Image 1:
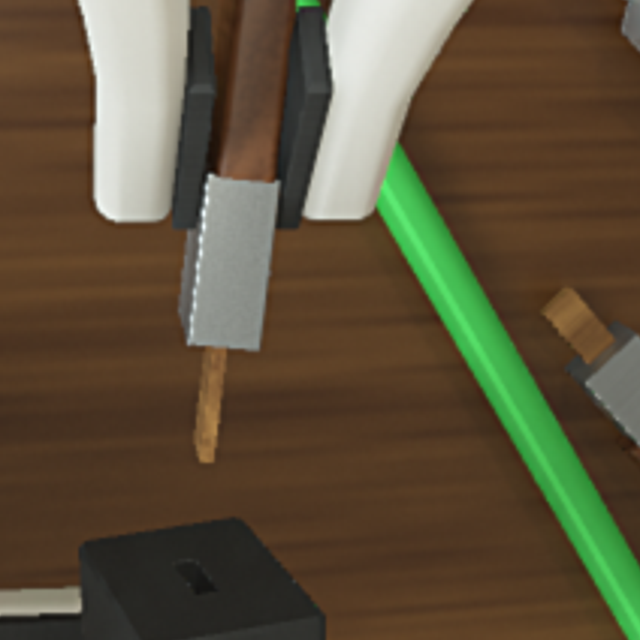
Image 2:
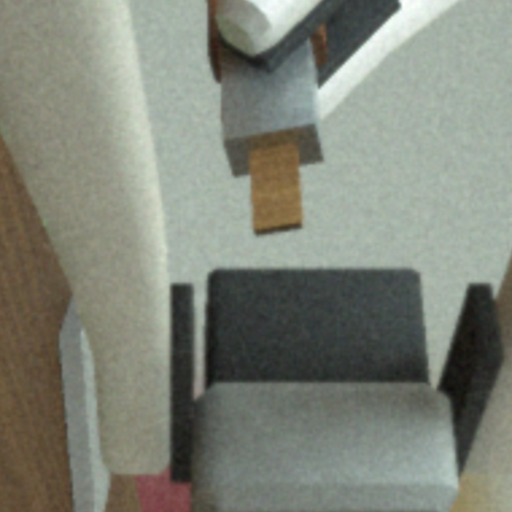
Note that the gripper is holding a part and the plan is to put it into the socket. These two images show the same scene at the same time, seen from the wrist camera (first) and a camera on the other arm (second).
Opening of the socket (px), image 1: (195, 576)
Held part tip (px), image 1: (203, 451)
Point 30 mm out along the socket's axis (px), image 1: (187, 236)
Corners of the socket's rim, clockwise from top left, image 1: (174, 562), (194, 559), (218, 590), (196, 593)
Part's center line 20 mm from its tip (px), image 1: (230, 224)
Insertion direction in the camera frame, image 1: [0.04, 0.98, 0.20]
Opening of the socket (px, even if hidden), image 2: (306, 308)
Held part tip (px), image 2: (278, 229)
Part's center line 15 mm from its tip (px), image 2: (271, 123)
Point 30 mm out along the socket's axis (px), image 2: (293, 63)
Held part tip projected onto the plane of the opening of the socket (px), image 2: (282, 316)
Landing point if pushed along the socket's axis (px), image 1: (206, 561)

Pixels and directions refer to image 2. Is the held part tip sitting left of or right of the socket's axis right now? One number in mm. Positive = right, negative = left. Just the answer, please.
-2

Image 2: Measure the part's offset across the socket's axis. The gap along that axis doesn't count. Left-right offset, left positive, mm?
2 mm

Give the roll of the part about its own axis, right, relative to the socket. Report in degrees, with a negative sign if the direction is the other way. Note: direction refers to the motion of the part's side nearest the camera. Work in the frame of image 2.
-15

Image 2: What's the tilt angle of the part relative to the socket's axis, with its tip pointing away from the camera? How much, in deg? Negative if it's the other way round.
-8

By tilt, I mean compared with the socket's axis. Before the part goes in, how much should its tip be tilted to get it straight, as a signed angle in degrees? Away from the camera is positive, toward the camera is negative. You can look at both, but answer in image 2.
+8°

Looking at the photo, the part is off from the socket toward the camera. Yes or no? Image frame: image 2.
No

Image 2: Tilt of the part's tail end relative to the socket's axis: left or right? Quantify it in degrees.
1 deg left
